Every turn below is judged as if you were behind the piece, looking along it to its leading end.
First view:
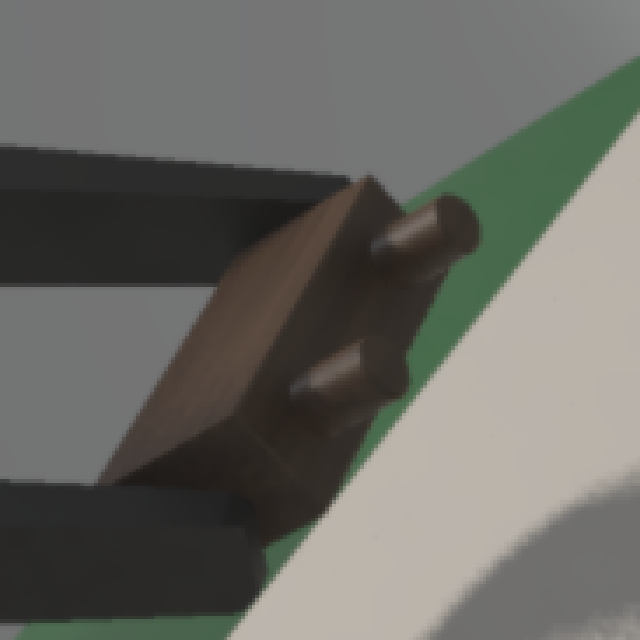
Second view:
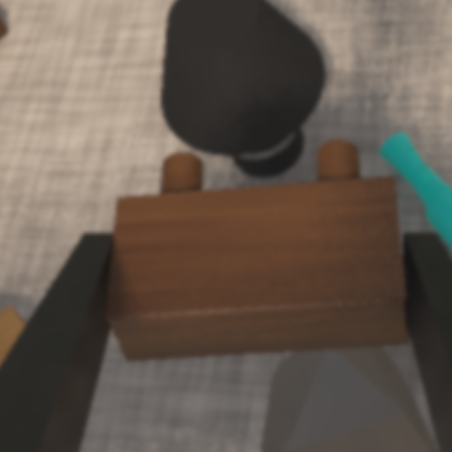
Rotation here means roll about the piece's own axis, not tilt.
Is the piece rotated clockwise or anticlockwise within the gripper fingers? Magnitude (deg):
Anticlockwise, 7.5°
